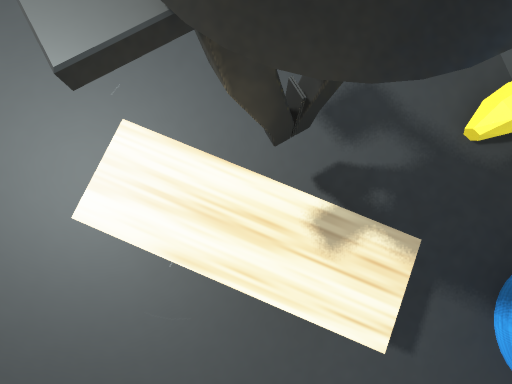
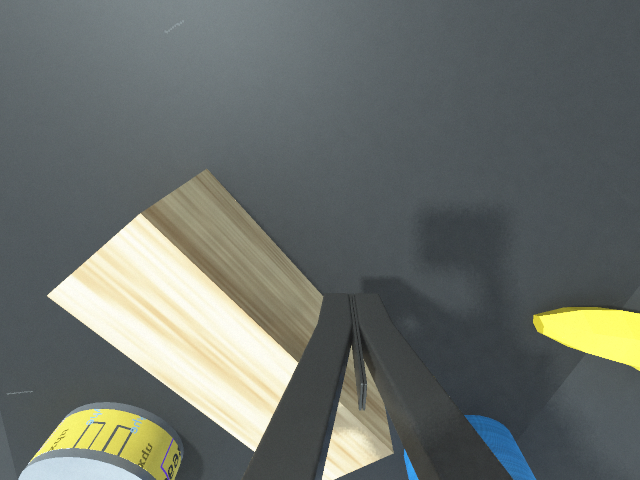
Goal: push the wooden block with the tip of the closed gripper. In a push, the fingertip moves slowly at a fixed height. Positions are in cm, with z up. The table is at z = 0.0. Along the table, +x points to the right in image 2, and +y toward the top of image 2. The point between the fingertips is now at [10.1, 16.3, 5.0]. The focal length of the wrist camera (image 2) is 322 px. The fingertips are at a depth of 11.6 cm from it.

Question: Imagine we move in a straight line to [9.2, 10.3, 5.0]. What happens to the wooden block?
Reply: It slides, and turns clockwise by about 20° (seen from above).

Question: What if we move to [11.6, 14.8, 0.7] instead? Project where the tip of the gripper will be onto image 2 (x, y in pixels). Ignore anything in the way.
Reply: [373, 278]

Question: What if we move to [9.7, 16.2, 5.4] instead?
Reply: [339, 314]

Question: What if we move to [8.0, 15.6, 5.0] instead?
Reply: [294, 321]

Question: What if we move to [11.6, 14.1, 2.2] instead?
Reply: [376, 308]
